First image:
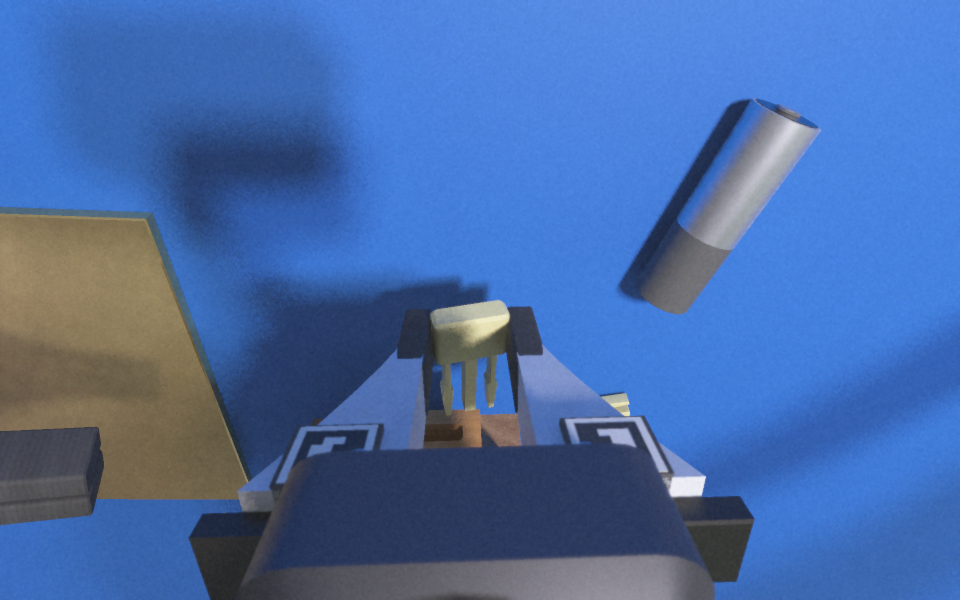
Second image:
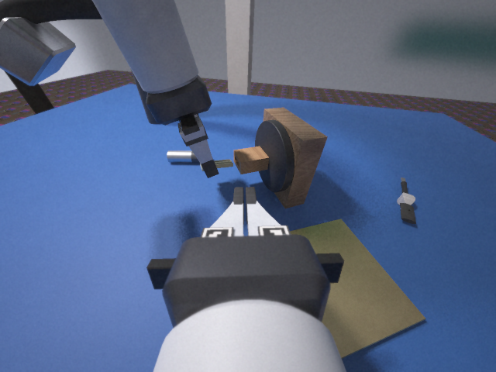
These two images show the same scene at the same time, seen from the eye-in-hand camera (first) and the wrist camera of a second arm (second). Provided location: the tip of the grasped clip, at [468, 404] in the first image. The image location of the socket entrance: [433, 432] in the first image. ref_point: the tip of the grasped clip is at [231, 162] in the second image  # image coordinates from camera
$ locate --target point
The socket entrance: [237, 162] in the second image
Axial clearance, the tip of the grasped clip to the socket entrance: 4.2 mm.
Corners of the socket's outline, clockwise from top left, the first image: [404, 424], [462, 423], [462, 440], [402, 442]
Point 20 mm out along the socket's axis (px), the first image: [429, 393]
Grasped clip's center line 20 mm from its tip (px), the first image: [469, 366]
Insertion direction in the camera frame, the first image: [0.00, 0.78, 0.62]
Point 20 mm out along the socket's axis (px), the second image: [223, 164]
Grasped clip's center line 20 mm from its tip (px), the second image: [218, 164]
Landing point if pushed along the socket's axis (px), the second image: [234, 162]
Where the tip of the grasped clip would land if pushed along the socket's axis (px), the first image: [468, 412]
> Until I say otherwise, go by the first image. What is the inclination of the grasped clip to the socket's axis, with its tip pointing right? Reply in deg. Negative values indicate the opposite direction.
-1.4
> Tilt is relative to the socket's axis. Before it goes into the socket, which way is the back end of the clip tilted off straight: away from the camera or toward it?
The back end is tilted 3.2° toward the camera.
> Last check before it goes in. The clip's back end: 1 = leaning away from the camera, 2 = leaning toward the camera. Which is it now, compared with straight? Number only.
2
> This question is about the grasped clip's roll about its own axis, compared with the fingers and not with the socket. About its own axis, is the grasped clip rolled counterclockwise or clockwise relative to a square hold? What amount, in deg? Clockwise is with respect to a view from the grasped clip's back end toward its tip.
12.7 degrees counterclockwise
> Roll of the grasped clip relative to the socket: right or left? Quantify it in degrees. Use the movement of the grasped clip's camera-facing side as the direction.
12.7 degrees right
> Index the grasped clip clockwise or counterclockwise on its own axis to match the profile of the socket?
Clockwise
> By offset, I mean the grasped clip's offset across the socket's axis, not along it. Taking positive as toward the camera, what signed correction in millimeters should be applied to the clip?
+7.5 mm
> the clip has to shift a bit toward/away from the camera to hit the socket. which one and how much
toward, 7.5 mm
